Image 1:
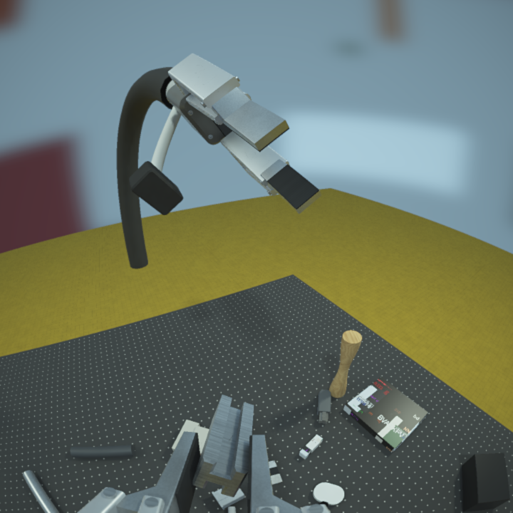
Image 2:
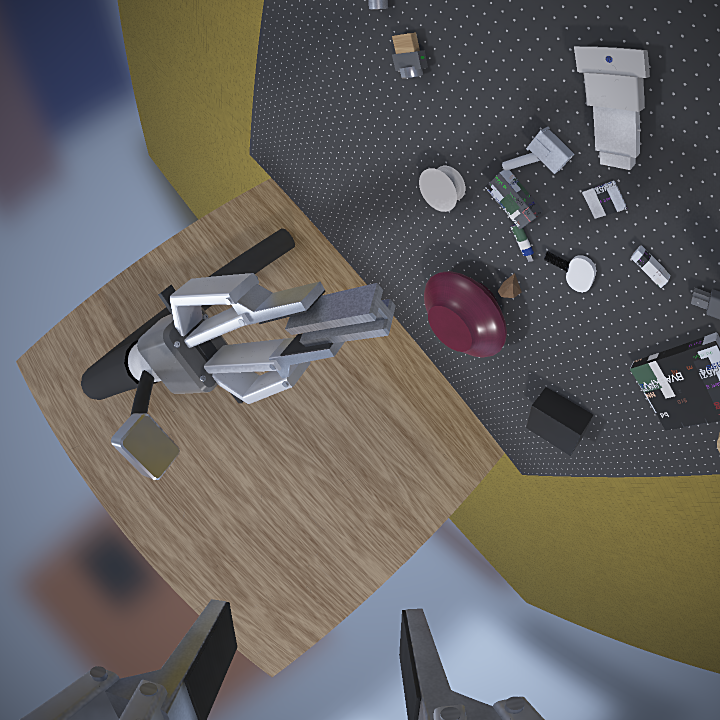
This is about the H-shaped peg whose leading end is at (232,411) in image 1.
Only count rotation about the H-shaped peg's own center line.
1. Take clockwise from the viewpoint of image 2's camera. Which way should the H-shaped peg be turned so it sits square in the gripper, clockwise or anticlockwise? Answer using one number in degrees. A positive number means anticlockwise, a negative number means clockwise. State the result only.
-20

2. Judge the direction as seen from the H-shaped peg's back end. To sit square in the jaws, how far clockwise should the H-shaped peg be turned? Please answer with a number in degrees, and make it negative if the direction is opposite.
-20

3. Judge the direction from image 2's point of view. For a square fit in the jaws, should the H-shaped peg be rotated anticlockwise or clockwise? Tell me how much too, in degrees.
clockwise, 20°

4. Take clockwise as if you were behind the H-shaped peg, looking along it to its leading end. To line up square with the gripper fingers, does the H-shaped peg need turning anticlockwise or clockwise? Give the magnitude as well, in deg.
anticlockwise, 20°
